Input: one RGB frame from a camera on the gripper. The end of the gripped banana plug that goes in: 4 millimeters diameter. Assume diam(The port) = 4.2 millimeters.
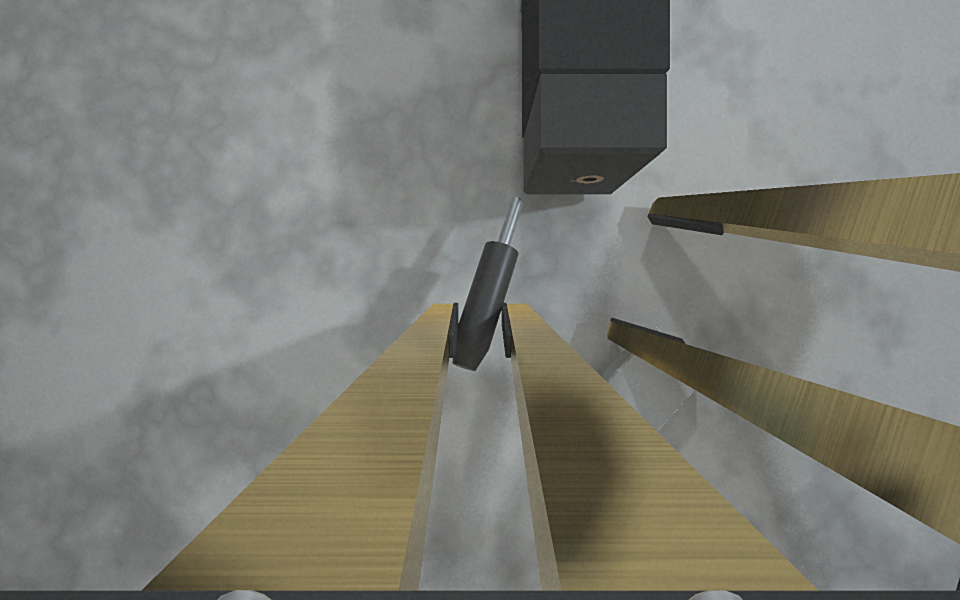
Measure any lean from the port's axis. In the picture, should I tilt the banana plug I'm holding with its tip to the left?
Yes
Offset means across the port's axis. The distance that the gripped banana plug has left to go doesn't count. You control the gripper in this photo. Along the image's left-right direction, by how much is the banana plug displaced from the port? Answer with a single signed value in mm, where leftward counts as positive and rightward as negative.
+21.8 mm
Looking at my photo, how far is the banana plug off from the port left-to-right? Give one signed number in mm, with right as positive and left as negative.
-21.8 mm
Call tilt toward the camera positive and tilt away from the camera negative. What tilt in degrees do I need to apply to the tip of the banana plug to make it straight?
+17.2°
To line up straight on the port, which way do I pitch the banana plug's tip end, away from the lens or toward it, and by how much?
Toward the lens, 17.2°
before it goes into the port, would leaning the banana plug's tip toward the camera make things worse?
no
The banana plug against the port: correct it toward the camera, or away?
toward the camera
